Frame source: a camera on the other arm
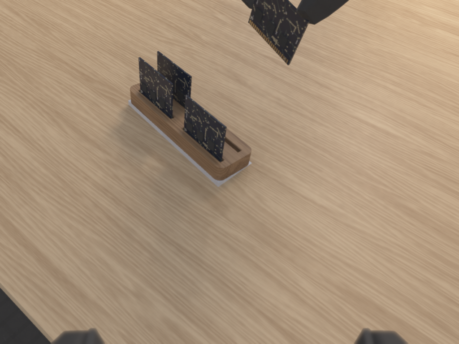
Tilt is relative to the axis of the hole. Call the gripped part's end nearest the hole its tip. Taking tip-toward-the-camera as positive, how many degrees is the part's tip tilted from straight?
-15 degrees
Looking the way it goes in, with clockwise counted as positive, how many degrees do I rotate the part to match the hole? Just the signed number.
-3
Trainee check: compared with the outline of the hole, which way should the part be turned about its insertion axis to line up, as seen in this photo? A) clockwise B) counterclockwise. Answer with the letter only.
B
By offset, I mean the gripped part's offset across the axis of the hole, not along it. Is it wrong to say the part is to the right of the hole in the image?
No
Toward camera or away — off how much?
18.3 mm away from the camera.
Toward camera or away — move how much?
18.3 mm toward the camera.
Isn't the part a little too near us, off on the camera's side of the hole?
No
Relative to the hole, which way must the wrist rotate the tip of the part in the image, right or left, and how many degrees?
Right, 6 degrees
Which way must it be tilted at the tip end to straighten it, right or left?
right
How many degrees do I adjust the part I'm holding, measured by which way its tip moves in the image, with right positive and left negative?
6°
